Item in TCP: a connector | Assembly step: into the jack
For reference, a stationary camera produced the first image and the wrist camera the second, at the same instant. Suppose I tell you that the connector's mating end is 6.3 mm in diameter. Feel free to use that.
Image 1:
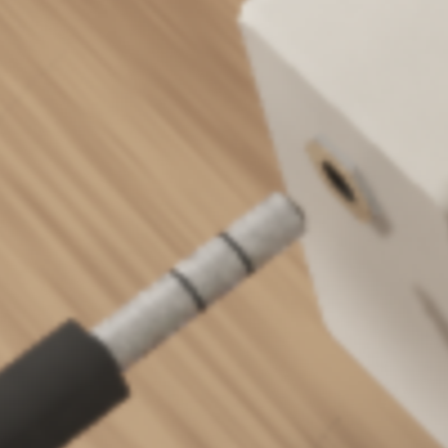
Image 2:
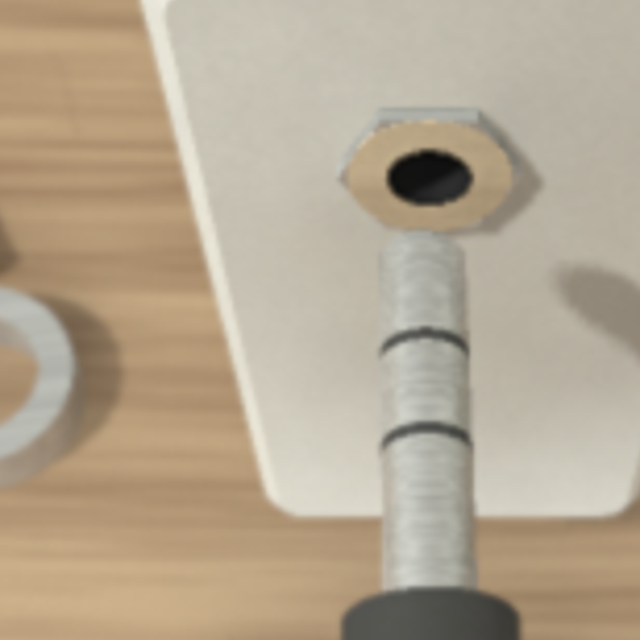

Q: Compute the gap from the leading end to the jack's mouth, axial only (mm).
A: 6.4 mm
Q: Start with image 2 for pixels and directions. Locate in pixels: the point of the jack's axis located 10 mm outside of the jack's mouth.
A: (429, 292)
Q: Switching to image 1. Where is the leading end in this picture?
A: (295, 209)
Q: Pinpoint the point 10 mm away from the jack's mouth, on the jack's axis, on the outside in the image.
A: (274, 229)
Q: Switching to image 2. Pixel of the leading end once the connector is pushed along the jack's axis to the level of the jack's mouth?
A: (422, 177)
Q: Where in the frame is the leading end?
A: (422, 249)
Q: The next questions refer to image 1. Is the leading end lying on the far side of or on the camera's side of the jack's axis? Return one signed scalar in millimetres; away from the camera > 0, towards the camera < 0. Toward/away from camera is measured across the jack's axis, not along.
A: 0.2
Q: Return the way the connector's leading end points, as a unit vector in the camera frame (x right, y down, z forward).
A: [0.72, -0.58, 0.39]
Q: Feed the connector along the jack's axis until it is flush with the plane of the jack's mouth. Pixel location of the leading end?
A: (336, 178)
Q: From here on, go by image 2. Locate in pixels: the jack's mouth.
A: (429, 178)
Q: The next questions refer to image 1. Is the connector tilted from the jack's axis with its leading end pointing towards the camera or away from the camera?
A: Away
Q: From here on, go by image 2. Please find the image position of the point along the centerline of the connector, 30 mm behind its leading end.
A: (431, 623)
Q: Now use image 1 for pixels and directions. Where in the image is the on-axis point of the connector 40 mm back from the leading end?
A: (31, 409)
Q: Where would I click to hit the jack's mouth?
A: (338, 181)
